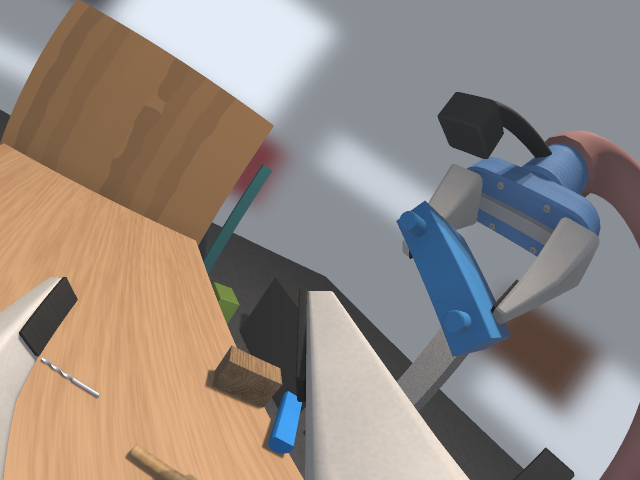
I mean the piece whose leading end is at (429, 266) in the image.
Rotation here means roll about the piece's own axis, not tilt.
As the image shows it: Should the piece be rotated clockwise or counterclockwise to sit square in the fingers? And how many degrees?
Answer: 28 degrees counterclockwise
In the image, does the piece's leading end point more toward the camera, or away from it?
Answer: Toward
